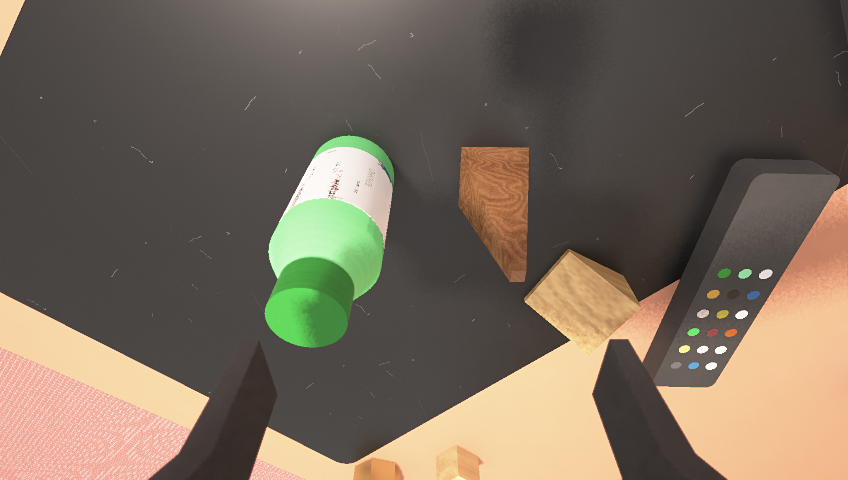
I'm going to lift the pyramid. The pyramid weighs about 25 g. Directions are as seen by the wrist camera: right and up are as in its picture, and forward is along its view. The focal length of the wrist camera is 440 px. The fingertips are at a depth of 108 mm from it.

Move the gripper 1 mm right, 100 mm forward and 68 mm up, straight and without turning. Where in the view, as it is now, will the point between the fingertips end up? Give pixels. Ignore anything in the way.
[431, 161]

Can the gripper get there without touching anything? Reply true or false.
false
